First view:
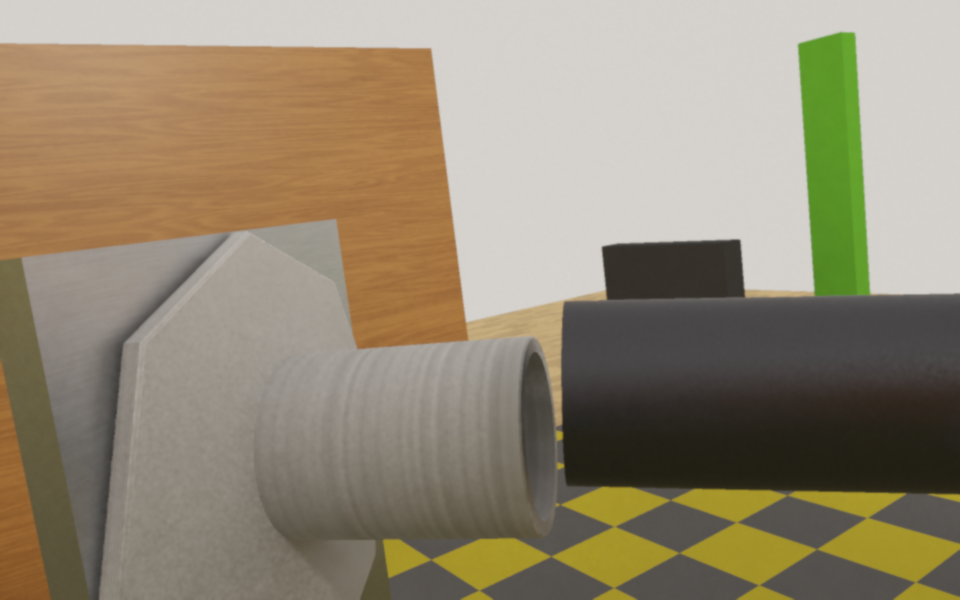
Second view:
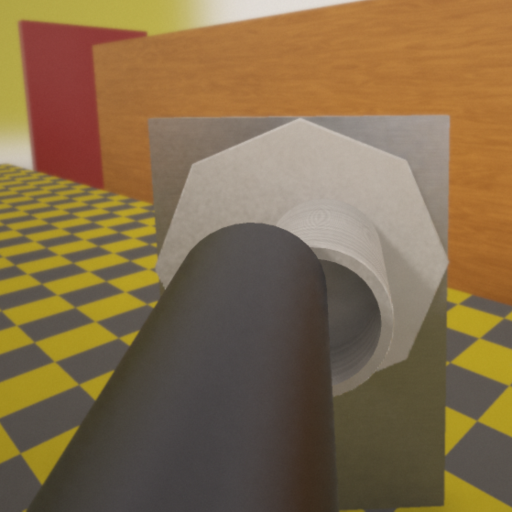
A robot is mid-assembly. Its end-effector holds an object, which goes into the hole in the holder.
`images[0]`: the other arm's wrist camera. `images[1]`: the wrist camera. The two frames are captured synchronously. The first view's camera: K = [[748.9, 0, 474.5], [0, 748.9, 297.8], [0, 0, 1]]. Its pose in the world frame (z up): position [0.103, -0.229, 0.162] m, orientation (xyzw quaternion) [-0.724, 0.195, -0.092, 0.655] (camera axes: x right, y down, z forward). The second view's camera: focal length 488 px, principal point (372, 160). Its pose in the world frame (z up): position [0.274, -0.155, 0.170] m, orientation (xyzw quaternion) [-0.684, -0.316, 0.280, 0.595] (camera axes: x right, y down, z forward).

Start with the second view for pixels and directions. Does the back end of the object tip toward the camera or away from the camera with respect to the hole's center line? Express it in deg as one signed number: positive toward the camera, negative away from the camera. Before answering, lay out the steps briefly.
Tip at (252, 292)
50 mm back along its center line: (208, 466)
If it were straight, that would be at (178, 442)
The difference has a component of 17.9 px away from the camera
At about 6.72 px/mm, that's 17.9 / 6.72 = 2.7 mm
Its back end leans asin(2.7 / 50) = 3° that way, so its tip points toward the camera
Answer: -3
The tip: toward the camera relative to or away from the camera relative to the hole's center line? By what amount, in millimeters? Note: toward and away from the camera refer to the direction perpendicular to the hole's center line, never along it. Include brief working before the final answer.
The second view: tip at (252, 292), hole at (312, 325)
The first view: tip at (566, 392), hole at (541, 434)
Let g be the gap along the axis, d the offset away from the second view's camera, and s the offset to the right in the second view
s ≈ -16.6 mm
In the second view it looks -5.2 mm out along the axis: 0.45 g + 0.89 d + 0.12 s = -5.2
In the first view it looks 5.3 mm out along the axis: 0.98 g + 0.18 s = 5.3
Solving: g = 8.5 mm, d = -7.9 mm
Answer: 7.9 mm toward
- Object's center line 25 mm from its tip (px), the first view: (701, 392)
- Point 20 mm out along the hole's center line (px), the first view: (636, 430)
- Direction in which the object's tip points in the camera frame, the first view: [-0.99, 0.02, 0.17]
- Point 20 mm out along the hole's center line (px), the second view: (305, 368)
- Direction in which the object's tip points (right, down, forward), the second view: [-0.12, -0.21, 0.97]
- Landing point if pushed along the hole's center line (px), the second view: (259, 279)
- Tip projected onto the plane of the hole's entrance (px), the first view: (523, 394)
